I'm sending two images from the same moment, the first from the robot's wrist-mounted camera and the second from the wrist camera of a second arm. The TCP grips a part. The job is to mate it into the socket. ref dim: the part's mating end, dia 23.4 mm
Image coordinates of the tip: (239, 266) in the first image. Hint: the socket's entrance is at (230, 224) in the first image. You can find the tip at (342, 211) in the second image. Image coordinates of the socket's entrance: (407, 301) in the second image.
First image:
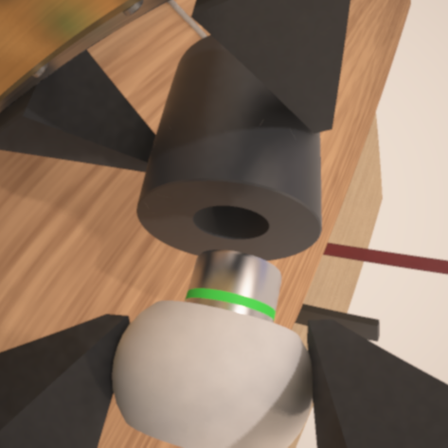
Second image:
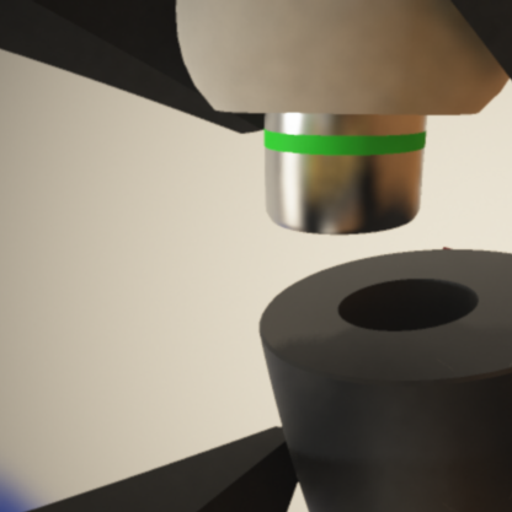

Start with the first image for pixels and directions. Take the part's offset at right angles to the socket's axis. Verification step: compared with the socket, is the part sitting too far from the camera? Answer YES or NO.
NO
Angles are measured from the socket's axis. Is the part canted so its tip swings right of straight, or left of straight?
Right
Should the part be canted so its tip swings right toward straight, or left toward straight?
Left
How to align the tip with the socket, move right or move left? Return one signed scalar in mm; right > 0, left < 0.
-4
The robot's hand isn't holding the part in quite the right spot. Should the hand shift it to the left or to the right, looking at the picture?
It should shift it to the left.
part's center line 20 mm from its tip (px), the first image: (222, 339)
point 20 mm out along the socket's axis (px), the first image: (224, 286)
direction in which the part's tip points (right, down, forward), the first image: [0.19, -0.86, 0.47]
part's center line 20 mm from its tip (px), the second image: (348, 77)
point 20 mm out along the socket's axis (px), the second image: (400, 181)
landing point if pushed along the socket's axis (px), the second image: (353, 313)
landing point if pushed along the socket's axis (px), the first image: (244, 212)
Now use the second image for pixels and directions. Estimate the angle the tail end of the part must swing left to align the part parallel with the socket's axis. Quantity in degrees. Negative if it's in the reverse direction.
5.6
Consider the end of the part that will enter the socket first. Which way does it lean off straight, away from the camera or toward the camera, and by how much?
Away from the camera, 5.3°
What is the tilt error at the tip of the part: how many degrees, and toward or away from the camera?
5.3° away from the camera
